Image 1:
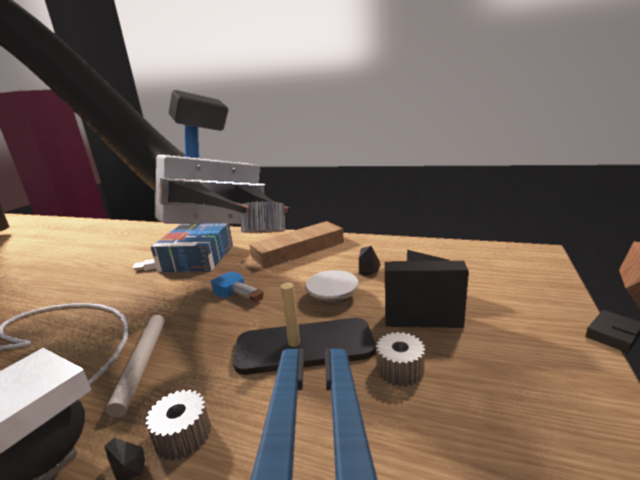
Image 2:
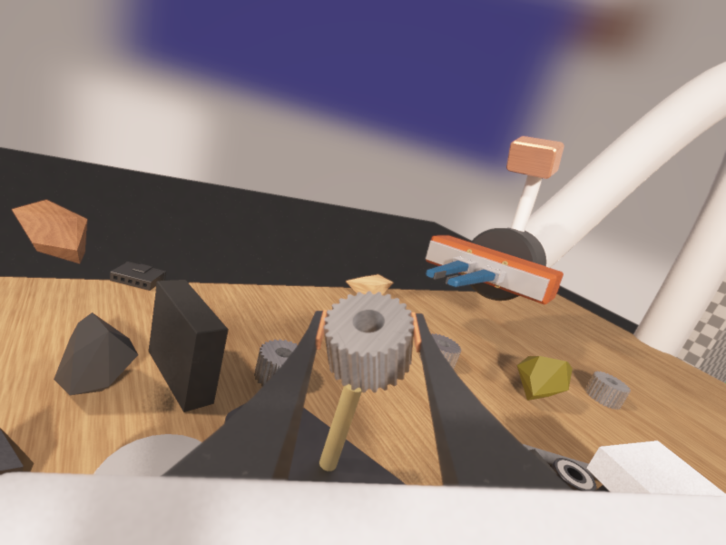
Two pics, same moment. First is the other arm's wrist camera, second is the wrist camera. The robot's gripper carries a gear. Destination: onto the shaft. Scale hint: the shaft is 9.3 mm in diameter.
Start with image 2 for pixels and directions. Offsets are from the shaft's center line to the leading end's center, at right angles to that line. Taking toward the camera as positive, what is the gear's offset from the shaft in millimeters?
28.5 mm
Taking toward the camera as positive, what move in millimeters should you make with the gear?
-28.5 mm
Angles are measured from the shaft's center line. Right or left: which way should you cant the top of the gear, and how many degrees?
Right, 13.4 degrees
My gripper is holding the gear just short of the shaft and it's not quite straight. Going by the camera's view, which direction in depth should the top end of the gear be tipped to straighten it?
Away from the camera
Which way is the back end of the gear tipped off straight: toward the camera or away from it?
The back end is tipped toward the camera.
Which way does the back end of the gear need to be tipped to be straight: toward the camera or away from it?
The back end needs to be tipped away from the camera.
